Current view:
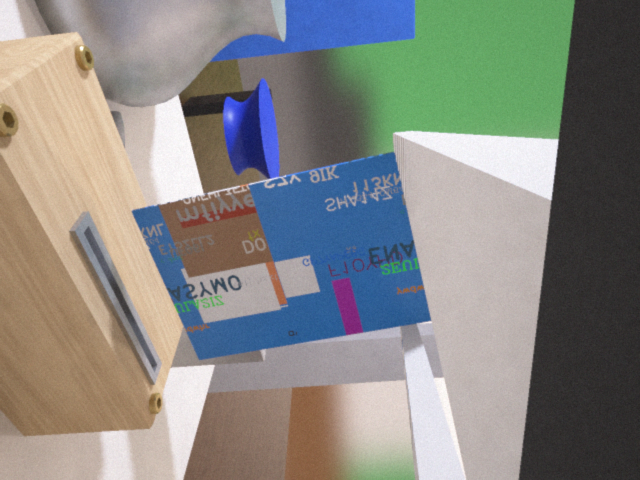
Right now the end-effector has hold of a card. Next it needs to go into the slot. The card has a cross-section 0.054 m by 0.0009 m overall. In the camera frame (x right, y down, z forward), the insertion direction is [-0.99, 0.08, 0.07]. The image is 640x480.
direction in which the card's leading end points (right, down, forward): [-0.97, 0.19, 0.15]
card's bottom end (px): x=167, y=290

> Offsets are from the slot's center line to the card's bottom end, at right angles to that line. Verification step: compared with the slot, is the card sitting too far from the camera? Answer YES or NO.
YES
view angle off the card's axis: 63.1°

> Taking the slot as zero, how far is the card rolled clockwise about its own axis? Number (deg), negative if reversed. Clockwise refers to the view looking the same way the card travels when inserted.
10.8

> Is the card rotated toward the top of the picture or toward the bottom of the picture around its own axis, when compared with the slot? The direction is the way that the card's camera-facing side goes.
up

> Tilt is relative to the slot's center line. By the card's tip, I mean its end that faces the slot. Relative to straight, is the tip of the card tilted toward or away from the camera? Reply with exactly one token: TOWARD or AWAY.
AWAY

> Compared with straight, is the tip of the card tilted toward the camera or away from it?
The tip is tilted 5.3° away from the camera.
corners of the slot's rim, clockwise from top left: x=88, y=225, x=157, y=364, x=154, y=372, x=83, y=232
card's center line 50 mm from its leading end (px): x=329, y=259
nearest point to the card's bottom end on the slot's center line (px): x=159, y=304

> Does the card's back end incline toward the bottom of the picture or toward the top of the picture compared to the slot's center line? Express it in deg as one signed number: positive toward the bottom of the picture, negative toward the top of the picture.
-5.9
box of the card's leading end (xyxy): [132, 214, 197, 357]
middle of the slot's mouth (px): x=125, y=307
